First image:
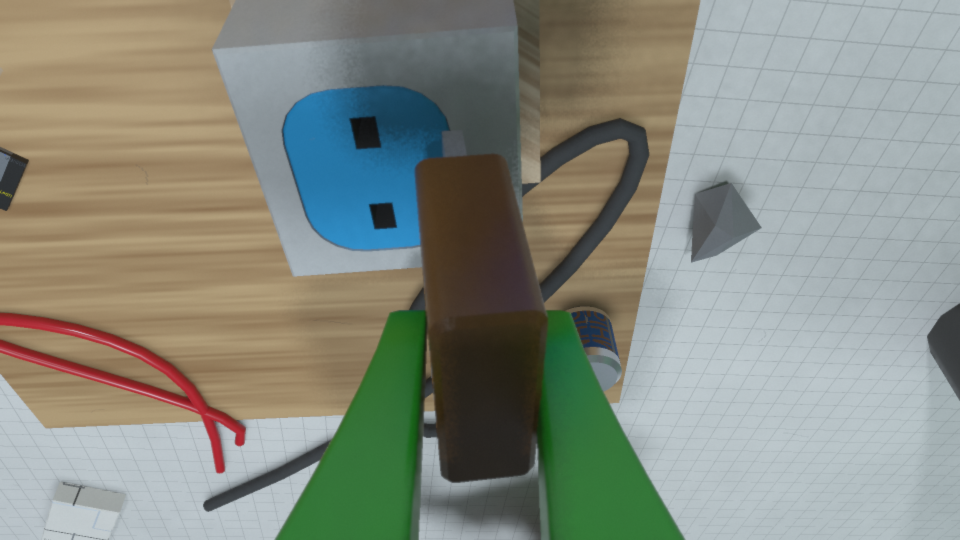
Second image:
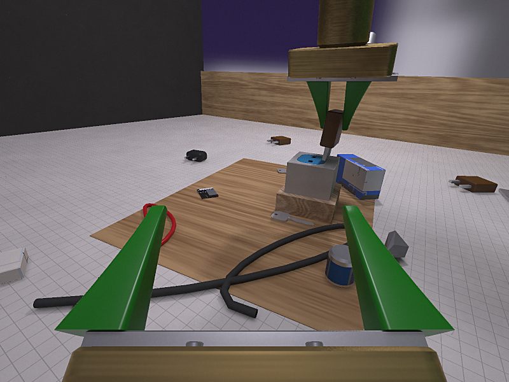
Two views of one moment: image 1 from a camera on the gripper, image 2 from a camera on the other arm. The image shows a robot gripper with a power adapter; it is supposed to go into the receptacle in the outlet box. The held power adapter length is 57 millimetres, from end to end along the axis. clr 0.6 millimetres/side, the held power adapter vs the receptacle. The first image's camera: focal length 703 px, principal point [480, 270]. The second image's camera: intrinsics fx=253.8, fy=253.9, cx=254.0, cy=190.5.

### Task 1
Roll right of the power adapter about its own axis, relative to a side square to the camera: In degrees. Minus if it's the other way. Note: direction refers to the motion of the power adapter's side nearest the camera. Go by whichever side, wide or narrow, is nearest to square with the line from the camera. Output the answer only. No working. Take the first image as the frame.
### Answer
6

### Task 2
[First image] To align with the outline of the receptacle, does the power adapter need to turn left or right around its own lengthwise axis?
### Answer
Left

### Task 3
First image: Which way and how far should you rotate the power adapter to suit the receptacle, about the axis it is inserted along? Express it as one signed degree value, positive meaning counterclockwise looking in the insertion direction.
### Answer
+4°

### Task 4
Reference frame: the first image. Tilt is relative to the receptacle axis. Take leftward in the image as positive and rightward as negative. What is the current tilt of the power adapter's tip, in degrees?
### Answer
5°

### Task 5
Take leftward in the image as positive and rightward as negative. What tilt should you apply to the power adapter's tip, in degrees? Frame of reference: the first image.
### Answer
-5°

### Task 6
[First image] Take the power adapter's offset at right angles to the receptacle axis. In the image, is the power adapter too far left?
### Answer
No

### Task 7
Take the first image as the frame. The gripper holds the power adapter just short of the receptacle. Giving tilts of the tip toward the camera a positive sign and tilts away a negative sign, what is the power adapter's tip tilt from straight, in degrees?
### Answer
-2°

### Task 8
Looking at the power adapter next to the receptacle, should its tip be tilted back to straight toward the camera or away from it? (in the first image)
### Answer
Its tip should be tilted back toward the camera.
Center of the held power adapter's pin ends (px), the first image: [453, 187]
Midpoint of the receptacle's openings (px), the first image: [374, 176]
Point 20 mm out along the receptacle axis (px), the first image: [367, 239]
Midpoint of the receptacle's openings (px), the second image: [312, 159]
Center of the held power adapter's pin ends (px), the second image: [325, 158]
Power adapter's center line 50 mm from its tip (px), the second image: [336, 117]
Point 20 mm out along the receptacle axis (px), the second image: [314, 143]
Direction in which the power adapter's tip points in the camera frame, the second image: [-0.13, 0.90, 0.41]
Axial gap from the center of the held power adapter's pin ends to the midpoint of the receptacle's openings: 3.8 mm
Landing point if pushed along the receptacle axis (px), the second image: [325, 161]
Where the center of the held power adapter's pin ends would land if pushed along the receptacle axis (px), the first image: [453, 176]
